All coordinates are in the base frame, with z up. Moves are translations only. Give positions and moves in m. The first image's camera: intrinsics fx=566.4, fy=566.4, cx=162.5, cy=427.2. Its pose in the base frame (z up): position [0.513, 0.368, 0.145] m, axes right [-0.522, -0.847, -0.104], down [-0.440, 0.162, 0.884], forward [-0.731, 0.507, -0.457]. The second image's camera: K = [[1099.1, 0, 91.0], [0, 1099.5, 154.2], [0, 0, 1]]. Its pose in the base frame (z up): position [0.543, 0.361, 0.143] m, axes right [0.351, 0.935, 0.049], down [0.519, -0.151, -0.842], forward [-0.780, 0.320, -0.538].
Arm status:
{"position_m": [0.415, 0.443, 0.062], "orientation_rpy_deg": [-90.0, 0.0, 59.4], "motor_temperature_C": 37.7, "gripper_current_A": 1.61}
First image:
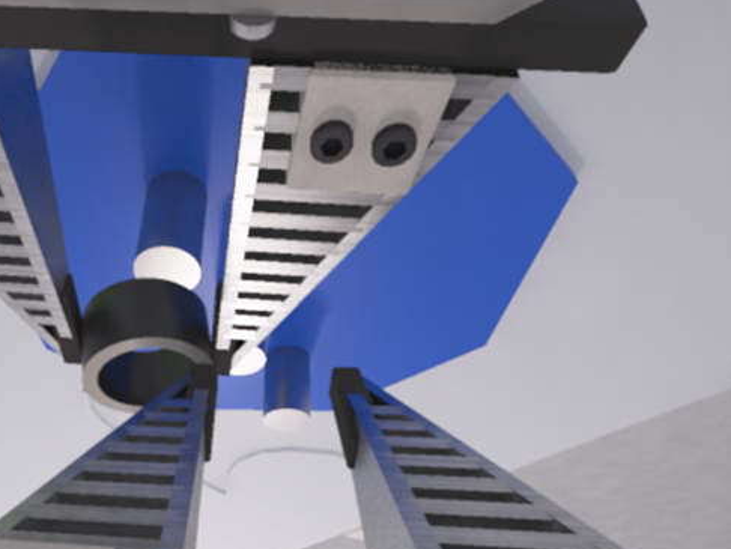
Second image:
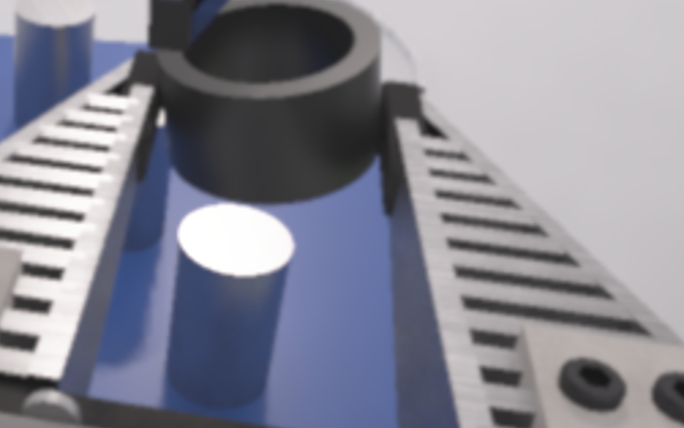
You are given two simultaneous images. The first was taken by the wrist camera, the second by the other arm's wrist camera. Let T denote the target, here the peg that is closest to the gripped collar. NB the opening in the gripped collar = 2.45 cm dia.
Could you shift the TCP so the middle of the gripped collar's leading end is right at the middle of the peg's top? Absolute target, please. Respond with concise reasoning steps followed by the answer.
Now at [0.415, 0.443, 0.062]
Move by [-0.007, 0.001, -0.023]
x: 0.415 - 0.007 = 0.408
y: 0.443 + 0.001 = 0.444
z: 0.062 - 0.023 = 0.039
=> [0.408, 0.444, 0.039]
